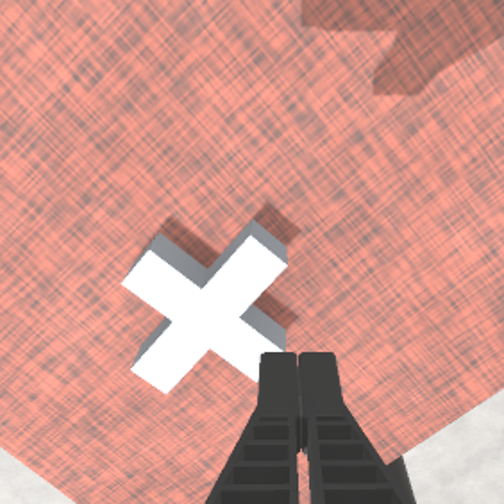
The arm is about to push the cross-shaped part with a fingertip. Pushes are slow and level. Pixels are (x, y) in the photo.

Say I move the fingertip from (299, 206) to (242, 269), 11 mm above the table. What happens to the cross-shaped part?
It slides along with almost no turn.
